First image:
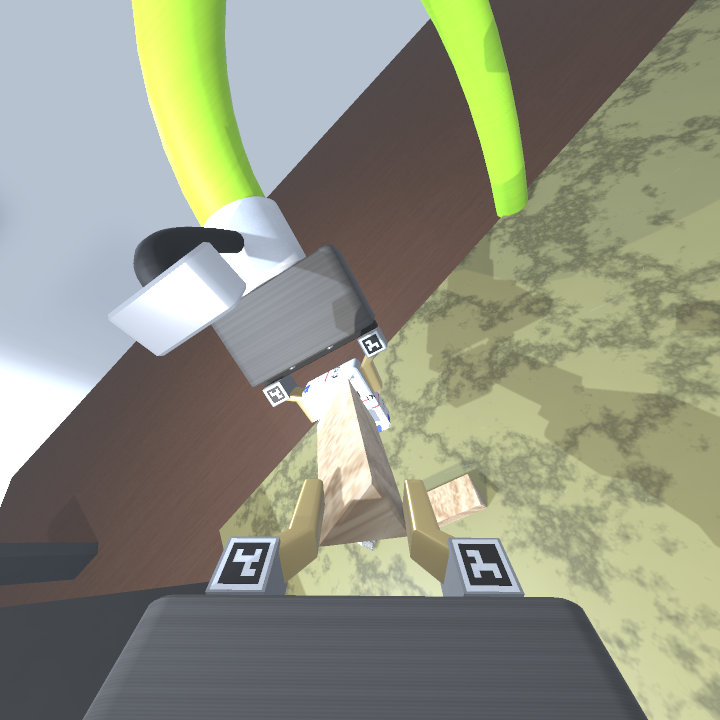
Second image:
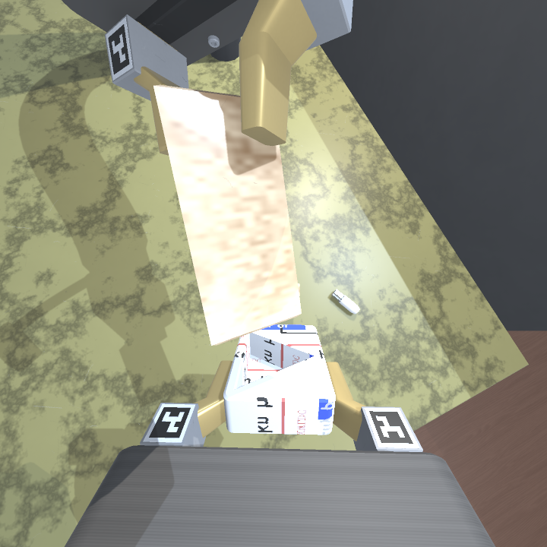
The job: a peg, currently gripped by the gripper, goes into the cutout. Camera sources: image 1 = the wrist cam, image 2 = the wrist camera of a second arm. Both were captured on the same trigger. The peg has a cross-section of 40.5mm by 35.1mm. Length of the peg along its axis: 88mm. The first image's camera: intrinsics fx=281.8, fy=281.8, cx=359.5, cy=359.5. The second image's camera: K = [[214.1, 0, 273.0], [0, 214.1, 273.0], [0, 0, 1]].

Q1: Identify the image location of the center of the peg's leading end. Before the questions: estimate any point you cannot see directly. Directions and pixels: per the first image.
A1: (346, 407)

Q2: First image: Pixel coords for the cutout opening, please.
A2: (353, 406)

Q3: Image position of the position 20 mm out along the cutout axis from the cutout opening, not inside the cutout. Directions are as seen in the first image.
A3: (351, 420)

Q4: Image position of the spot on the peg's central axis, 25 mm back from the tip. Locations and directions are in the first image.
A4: (350, 429)

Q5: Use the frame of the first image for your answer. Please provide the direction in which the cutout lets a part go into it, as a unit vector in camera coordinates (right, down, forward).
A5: [0.05, -0.34, 0.94]

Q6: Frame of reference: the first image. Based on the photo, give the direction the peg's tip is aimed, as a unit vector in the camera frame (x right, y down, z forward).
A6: [-0.14, -0.38, 0.92]

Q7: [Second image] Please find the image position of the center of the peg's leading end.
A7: (251, 322)

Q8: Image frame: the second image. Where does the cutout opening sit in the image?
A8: (267, 354)

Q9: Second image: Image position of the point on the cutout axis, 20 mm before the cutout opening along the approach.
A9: (266, 323)

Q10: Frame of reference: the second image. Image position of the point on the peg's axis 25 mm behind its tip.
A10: (241, 269)

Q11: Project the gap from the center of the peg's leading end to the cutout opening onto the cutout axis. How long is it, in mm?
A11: 30.1 mm

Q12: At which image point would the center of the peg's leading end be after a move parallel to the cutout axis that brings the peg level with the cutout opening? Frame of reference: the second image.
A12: (253, 374)

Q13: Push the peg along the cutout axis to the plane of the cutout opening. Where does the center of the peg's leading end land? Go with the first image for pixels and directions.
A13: (350, 388)

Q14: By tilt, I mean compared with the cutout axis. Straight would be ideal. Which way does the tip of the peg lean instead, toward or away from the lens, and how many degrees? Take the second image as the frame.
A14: Toward the lens, 8°

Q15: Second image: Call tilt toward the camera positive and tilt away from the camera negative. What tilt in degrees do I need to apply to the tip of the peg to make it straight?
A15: -8°

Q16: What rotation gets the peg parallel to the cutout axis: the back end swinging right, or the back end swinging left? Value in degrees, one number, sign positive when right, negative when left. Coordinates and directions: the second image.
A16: 8

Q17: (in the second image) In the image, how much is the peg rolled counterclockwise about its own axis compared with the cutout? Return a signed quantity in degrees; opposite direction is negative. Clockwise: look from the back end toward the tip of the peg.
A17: -1

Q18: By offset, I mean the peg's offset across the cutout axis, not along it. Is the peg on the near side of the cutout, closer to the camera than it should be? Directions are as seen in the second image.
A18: Yes

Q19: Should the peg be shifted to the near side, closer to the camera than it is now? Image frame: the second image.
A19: No

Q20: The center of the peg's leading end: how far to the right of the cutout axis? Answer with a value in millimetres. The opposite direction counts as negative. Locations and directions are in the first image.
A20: -4.6

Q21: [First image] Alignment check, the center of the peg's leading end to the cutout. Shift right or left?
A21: Right
